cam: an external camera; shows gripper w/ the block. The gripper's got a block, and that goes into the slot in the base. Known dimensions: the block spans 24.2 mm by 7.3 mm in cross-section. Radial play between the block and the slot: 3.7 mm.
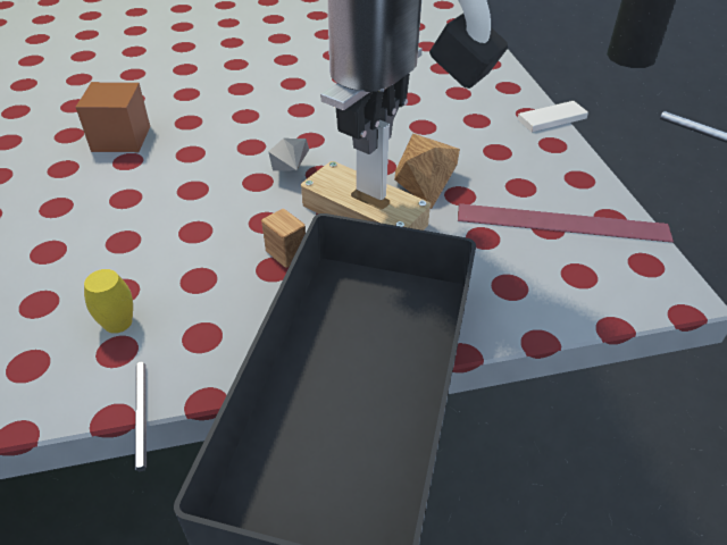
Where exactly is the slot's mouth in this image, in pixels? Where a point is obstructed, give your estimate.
(370, 198)

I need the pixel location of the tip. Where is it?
(370, 192)

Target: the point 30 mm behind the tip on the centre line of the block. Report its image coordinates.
(371, 159)

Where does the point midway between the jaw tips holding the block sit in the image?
(372, 142)

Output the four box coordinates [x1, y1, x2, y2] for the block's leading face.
[355, 184, 386, 200]

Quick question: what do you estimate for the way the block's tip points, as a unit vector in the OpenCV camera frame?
[-0.01, 0.71, 0.70]

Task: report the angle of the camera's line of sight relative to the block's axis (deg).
53°

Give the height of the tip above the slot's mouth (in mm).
4.4 mm

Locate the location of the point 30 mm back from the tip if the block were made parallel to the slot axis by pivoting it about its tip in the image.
(371, 159)

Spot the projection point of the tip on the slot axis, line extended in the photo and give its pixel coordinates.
(370, 193)

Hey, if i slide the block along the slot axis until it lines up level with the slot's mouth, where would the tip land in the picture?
(370, 197)
